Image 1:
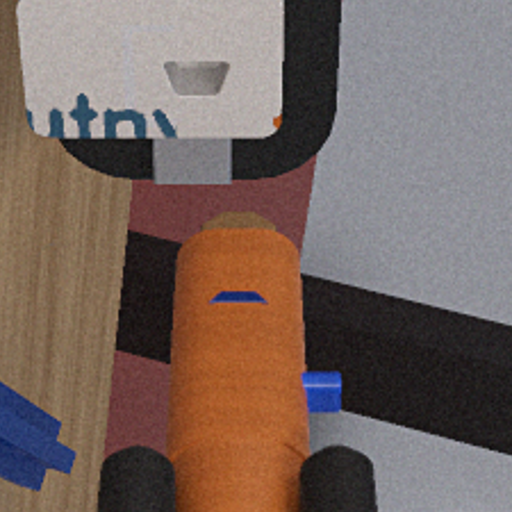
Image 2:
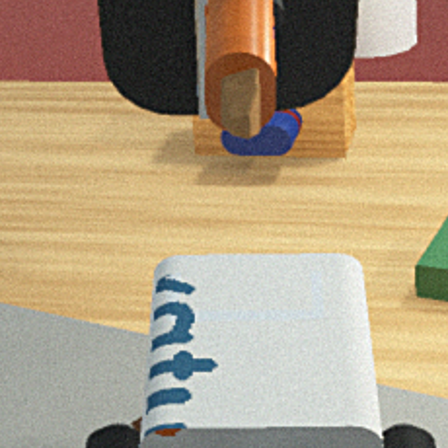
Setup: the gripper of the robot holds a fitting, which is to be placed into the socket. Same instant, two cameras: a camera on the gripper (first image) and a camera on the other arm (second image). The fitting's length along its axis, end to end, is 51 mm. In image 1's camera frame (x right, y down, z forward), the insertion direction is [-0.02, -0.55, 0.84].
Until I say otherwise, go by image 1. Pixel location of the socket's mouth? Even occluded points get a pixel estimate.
(196, 79)

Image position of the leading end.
(238, 220)

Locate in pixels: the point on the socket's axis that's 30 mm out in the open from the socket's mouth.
(188, 234)

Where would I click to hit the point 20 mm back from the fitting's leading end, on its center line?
(238, 353)

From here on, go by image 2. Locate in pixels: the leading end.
(240, 126)

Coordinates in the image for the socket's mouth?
(242, 326)

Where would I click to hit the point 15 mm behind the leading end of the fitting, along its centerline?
(240, 57)

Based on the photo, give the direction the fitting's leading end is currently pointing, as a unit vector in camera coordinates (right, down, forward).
[0.02, 0.58, -0.81]

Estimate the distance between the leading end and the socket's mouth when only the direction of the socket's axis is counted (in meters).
0.028

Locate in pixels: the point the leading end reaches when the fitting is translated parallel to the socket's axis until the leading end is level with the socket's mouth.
(240, 291)

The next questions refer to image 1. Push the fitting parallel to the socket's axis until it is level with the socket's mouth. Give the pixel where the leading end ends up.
(239, 80)

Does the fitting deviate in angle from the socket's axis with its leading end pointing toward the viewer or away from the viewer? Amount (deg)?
0.0°

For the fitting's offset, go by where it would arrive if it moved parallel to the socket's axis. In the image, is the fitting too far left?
No
